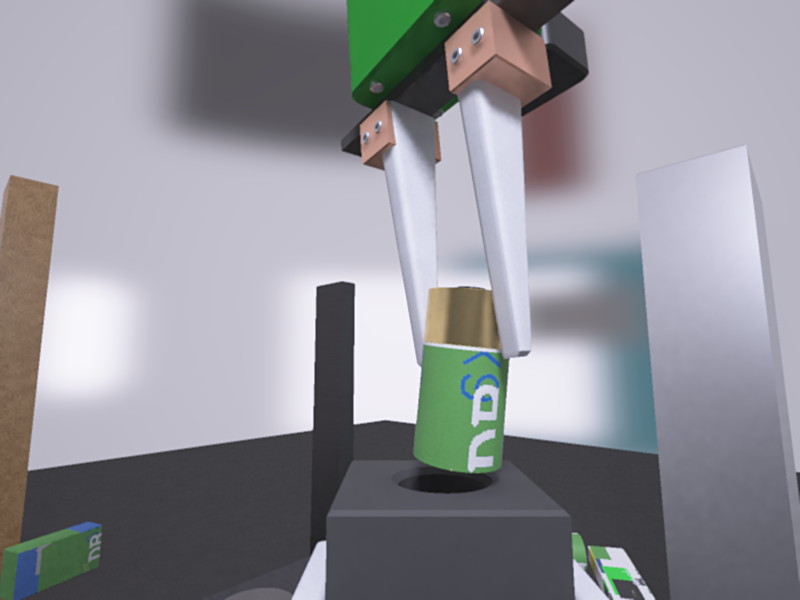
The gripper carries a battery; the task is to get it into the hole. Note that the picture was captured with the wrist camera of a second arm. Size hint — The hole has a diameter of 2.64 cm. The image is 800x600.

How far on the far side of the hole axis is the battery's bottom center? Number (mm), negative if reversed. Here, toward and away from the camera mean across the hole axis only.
-2.7
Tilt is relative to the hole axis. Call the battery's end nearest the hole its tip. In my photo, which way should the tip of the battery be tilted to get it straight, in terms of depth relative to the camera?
Toward the camera
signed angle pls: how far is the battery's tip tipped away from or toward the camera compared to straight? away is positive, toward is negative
+4°
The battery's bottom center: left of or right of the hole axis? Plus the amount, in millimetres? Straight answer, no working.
4.6 mm right
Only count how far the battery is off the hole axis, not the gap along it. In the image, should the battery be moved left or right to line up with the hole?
Left
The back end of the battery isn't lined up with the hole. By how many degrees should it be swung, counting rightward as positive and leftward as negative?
-6°
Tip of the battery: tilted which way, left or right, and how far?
6° to the left
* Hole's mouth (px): [441, 478]
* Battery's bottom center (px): [456, 458]
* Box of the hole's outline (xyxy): [398, 467, 485, 491]
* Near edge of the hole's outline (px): [440, 491]
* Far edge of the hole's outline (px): [442, 467]
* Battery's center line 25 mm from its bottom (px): [463, 374]
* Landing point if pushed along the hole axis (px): [456, 481]
